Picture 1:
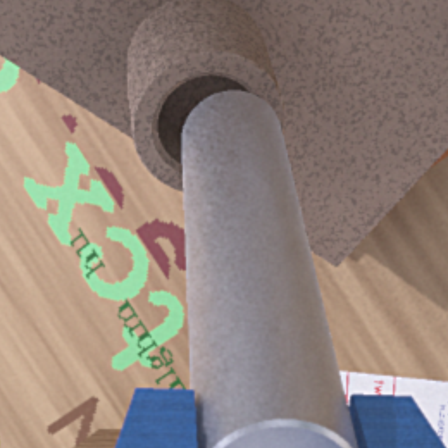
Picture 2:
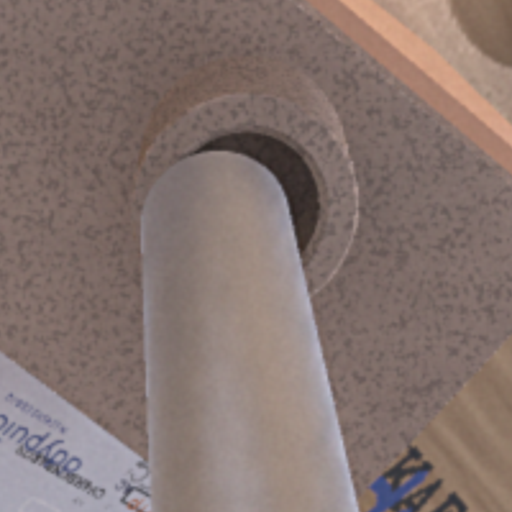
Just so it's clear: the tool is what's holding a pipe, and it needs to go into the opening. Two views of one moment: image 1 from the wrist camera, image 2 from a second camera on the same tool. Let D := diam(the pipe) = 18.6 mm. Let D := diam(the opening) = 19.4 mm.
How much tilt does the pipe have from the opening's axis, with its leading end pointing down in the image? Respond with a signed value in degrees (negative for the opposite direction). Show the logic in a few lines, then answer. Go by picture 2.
Leading end at (214, 224)
50 mm back along its center line: (238, 400)
If it were straight, that would be at (211, 347)
The difference has a component of 53.3 px down in the image
At about 9.47 px/mm, that's 53.3 / 9.47 = 5.6 mm
Its rear end leans asin(5.6 / 50) = 6° that way, so its leading end points up in the image
Final answer: -6

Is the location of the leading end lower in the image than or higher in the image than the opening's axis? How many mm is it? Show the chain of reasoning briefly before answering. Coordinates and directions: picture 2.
Leading end at (214, 224), opening at (243, 211)
Gap along the axis ≈ 6.3 mm
Pushed straight in, it lands at (215, 211)
Its miss has a component of 1.5 px down in the image
Scale that way ≈ 7.81 px/mm
Offset = 1.5 / 7.81 = 0.2 mm
Final answer: 0.2 mm lower

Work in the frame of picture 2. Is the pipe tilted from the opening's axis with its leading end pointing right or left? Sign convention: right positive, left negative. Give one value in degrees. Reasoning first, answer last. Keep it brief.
Leading end at (214, 224)
50 mm back along its center line: (238, 400)
If it were straight, that would be at (211, 347)
The difference has a component of 29.0 px right
At about 9.91 px/mm, that's 29.0 / 9.91 = 2.9 mm
Its rear end leans asin(2.9 / 50) = 3° that way, so its leading end points left
Final answer: -3

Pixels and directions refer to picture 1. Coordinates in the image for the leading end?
(231, 140)

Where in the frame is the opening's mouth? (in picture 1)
(208, 126)

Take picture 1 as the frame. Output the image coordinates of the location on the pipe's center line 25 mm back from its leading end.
(238, 192)

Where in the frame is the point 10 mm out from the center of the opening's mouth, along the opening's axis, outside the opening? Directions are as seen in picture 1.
(213, 151)

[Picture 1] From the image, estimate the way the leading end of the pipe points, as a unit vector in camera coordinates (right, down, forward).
[0.03, -0.56, 0.82]

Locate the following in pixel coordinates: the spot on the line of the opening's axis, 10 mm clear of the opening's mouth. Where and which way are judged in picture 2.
(244, 230)

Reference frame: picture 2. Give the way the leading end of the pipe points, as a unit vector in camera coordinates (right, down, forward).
[0.03, -0.56, 0.82]

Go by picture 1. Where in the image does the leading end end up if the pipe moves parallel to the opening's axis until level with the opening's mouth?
(228, 124)

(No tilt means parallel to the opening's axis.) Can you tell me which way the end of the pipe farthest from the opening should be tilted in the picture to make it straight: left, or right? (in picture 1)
Right

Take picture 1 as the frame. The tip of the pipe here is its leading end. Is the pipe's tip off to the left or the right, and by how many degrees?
The right, 2°
